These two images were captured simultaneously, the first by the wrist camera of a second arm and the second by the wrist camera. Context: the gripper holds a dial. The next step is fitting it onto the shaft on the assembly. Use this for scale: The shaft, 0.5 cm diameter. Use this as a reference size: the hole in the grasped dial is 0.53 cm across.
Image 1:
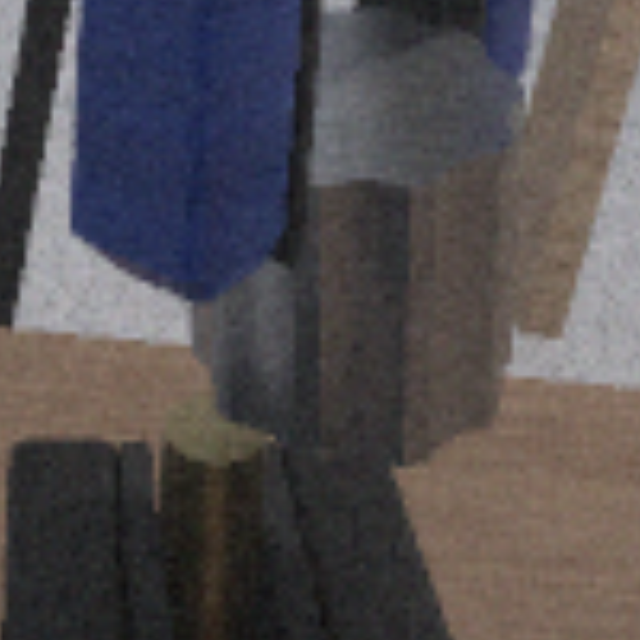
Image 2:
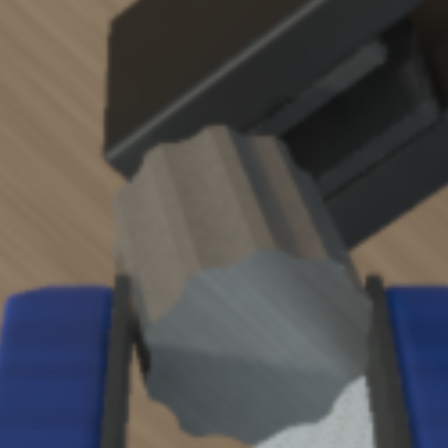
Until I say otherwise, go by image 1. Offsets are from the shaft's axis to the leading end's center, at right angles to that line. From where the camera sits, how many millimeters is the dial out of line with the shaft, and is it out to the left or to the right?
6.1 mm, to the right
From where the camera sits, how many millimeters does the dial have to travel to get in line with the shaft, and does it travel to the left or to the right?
6.1 mm, to the left
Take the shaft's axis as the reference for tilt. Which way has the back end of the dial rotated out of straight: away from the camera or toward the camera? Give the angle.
Toward the camera, 7°
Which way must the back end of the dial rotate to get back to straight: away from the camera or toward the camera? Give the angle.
Away from the camera, 7°
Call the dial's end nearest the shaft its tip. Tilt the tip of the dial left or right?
Left
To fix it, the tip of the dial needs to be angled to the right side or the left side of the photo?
It needs to be angled to the left side.
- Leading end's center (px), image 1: [347, 348]
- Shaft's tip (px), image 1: [213, 427]
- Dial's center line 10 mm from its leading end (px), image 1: [348, 170]
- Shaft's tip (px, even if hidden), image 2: [257, 234]
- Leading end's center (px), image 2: [213, 217]
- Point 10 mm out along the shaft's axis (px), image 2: [272, 321]
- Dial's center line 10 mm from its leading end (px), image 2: [244, 306]
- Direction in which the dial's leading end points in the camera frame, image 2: [-0.19, -0.41, 0.89]
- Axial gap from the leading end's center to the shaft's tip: 4.7 mm
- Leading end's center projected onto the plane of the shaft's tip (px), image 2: [208, 180]
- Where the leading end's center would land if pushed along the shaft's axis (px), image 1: [342, 433]
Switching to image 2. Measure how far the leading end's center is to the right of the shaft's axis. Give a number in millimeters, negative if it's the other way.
-3.0
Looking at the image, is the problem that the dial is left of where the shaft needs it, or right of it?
It's left of it.
